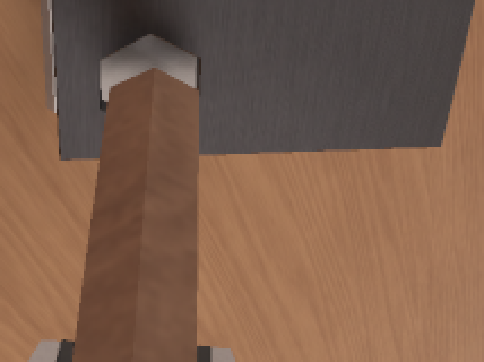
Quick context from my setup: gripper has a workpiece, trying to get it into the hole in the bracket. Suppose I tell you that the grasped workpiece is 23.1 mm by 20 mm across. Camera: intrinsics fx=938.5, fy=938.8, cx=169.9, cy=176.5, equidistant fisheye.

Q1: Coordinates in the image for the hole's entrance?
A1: (149, 84)
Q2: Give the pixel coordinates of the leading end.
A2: (153, 109)
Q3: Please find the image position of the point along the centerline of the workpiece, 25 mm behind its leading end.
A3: (148, 180)
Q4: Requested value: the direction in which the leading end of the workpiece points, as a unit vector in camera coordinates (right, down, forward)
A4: [0.03, -0.63, 0.77]
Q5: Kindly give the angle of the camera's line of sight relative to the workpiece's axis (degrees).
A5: 35°
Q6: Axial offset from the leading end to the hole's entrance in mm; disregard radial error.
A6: 10 mm
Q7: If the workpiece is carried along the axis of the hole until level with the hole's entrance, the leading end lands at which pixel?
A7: (150, 85)
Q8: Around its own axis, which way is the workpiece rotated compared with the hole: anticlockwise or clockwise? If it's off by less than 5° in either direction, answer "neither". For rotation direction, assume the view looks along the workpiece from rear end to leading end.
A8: neither
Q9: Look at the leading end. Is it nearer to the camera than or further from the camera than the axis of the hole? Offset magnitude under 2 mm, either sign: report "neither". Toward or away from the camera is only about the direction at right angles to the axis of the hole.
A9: neither
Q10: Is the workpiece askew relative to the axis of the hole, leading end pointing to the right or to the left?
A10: Right
